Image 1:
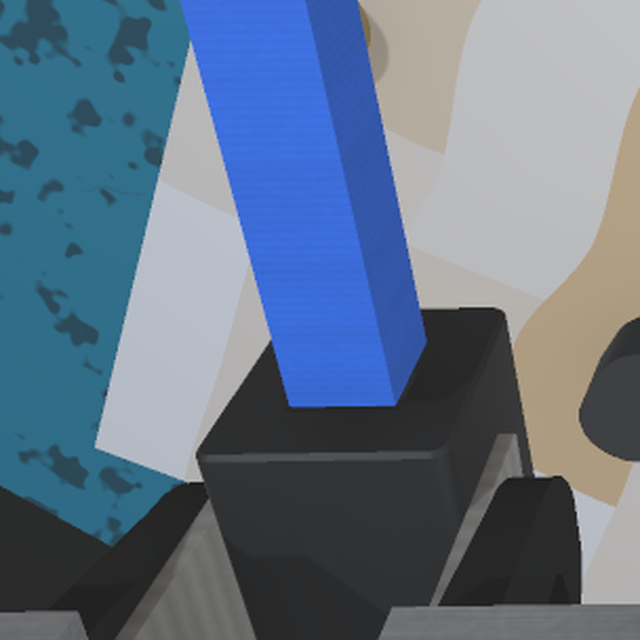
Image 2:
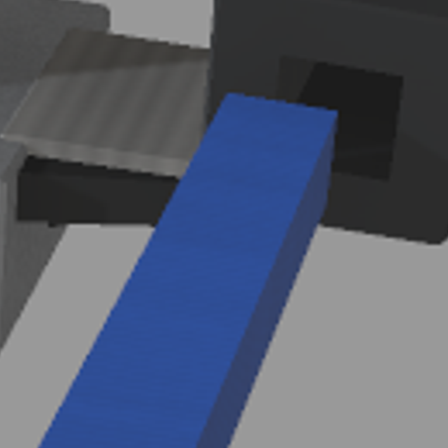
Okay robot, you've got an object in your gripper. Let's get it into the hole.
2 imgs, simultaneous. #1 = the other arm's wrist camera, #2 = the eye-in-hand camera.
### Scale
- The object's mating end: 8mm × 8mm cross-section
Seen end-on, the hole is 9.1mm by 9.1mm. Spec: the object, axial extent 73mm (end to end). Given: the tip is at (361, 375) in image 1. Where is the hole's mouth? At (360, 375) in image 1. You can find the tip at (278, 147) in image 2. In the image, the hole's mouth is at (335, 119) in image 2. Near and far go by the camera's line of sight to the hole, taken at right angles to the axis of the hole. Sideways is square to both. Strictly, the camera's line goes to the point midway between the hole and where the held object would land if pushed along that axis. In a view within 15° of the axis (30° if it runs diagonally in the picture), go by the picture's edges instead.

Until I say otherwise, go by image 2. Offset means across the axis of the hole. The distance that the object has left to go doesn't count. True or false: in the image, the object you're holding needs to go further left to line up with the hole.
False

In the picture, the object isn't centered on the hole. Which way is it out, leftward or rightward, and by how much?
Leftward, 2.9 mm

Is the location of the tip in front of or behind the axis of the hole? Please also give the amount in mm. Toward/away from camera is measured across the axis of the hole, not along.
Behind, 2.6 mm

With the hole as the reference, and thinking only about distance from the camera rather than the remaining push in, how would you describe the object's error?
Further from the camera than the target

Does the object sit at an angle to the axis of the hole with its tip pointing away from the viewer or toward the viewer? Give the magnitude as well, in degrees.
0°

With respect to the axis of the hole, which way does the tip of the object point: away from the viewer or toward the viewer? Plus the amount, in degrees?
0°

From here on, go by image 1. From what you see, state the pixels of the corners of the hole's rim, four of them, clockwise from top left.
(325, 342), (432, 340), (399, 410), (283, 412)

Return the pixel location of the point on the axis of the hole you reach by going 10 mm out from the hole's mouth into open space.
(335, 271)

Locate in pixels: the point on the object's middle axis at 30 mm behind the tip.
(276, 16)

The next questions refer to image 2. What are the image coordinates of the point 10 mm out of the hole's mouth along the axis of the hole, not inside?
(307, 183)

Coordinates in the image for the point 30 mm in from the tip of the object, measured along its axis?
(170, 379)

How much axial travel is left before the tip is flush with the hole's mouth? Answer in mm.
2.6 mm

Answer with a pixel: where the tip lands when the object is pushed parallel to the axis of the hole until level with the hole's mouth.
(286, 131)

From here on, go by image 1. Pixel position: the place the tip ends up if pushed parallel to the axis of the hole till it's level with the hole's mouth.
(367, 402)

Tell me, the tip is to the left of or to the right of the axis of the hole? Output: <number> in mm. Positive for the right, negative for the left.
0.0
